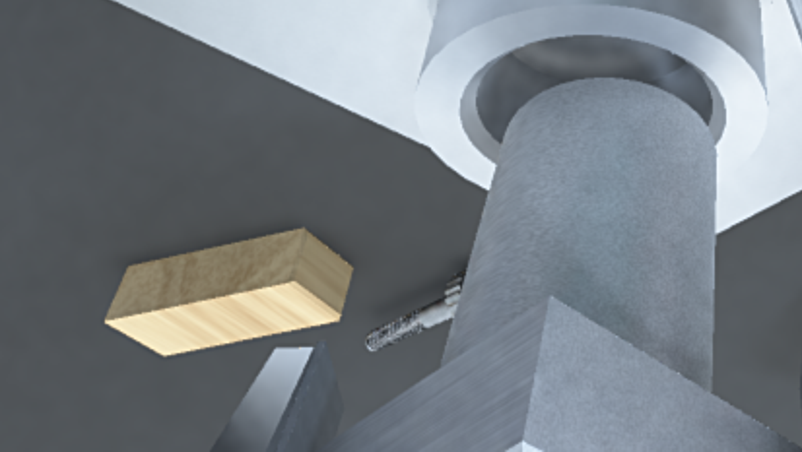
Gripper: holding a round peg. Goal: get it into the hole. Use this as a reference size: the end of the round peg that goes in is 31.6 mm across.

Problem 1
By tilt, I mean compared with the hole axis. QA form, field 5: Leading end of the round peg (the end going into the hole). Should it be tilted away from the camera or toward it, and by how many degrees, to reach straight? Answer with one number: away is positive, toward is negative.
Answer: -11°
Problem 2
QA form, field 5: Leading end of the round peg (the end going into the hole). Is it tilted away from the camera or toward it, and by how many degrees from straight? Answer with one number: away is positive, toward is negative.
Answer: 11°
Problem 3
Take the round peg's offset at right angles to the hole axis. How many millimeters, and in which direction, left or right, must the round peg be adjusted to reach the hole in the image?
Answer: 2.7 mm, left
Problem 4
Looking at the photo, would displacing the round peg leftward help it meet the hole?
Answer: Yes
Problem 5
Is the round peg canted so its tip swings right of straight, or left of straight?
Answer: Right
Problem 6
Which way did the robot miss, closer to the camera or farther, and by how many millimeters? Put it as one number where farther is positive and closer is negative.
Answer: +3.6 mm
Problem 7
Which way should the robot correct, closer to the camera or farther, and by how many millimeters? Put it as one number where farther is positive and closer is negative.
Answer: -3.6 mm
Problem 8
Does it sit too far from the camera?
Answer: Yes.
